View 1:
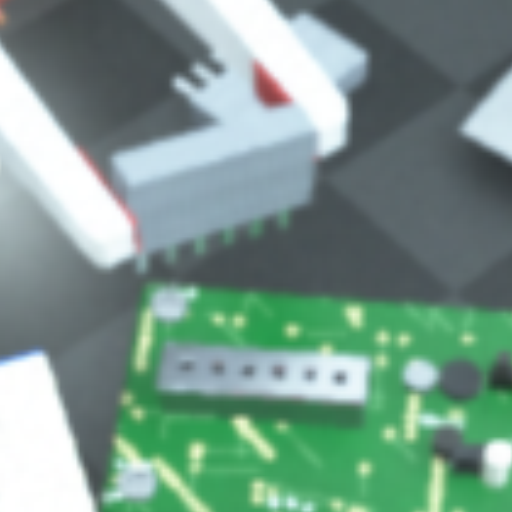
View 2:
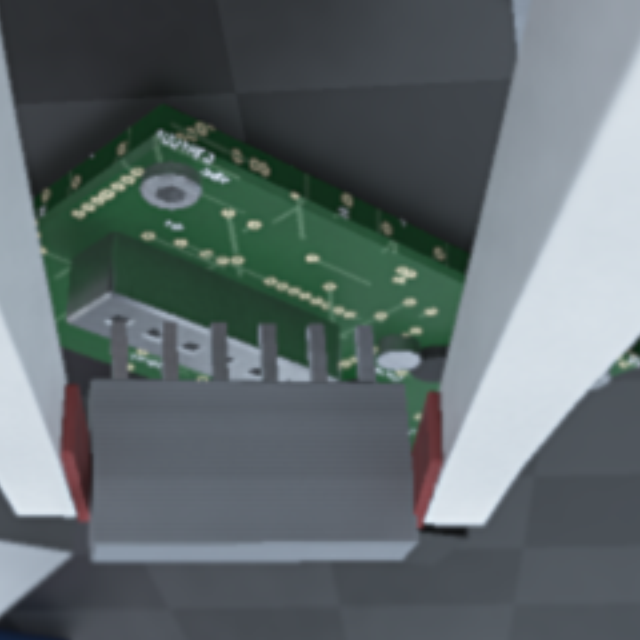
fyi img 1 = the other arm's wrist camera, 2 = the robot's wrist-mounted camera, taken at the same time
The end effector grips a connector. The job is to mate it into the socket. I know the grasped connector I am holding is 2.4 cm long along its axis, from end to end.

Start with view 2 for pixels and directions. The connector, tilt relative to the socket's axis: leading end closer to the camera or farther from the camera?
closer
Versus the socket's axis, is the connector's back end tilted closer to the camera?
no
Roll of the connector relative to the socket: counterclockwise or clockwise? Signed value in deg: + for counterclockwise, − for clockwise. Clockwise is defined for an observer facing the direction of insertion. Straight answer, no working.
31.0
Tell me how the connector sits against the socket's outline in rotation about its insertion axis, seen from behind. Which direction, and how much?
Counterclockwise, 31.0 degrees
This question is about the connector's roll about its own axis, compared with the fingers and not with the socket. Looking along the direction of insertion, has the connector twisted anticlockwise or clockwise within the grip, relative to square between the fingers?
clockwise
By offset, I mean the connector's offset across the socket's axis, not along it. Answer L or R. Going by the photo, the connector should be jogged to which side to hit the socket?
L
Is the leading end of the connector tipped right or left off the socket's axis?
left
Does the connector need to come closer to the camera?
No.
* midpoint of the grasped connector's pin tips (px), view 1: [212, 245]
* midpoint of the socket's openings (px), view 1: [263, 371]
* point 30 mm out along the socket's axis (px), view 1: [258, 252]
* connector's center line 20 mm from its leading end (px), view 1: [216, 160]
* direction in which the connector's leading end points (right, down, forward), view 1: [-0.08, 0.43, 0.90]
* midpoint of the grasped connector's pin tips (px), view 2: [242, 326]
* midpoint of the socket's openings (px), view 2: [208, 355]
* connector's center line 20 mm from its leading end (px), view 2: [252, 512]
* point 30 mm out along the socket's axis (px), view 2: [199, 600]
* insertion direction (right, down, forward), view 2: [0.02, -0.92, 0.40]
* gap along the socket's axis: 7.2 mm
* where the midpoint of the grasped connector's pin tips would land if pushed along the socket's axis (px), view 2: [244, 264]
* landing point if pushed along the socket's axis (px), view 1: [214, 272]
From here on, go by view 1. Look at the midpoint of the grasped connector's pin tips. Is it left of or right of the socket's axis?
left
